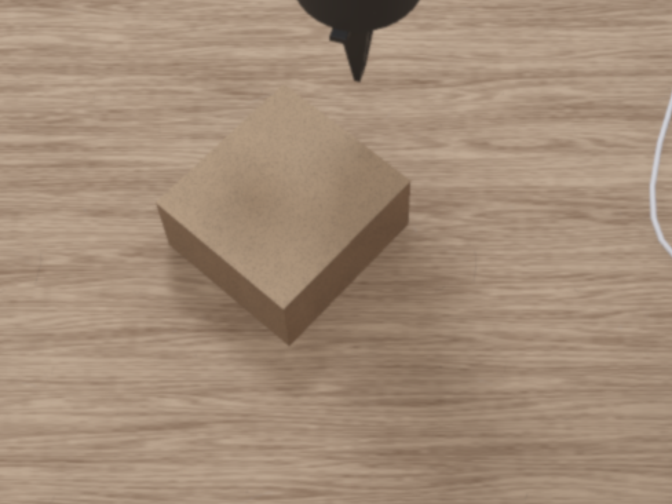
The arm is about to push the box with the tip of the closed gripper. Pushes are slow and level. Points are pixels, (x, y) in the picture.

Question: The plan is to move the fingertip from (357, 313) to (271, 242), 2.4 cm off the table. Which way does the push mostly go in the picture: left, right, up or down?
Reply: left

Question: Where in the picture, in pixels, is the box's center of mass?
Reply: (286, 213)

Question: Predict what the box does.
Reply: It slides, and turns clockwise by about 15° (seen from above).
